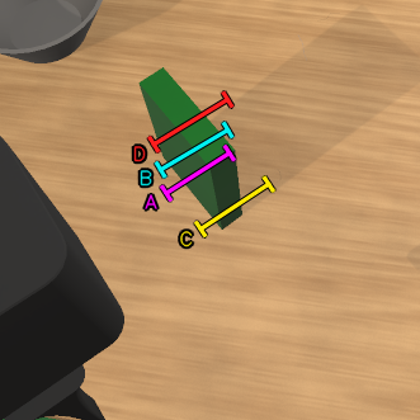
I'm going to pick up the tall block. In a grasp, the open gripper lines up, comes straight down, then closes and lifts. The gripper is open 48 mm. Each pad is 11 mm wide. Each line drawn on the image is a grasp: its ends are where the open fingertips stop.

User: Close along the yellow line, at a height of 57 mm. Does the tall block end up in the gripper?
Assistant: No.
